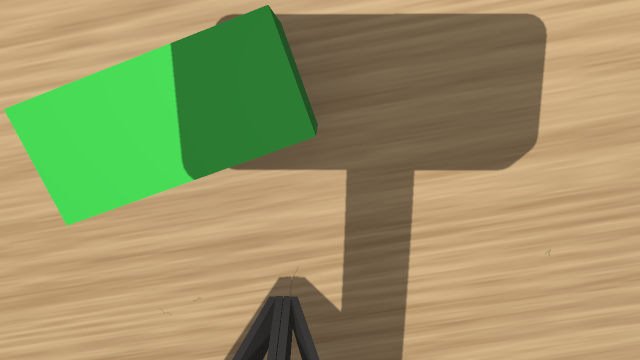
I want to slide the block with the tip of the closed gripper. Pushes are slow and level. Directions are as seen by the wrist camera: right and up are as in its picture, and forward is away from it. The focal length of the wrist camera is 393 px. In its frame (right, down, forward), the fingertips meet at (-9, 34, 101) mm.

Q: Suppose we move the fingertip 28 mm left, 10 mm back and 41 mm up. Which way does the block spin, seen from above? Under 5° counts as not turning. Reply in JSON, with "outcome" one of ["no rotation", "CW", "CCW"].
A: {"outcome": "CW"}
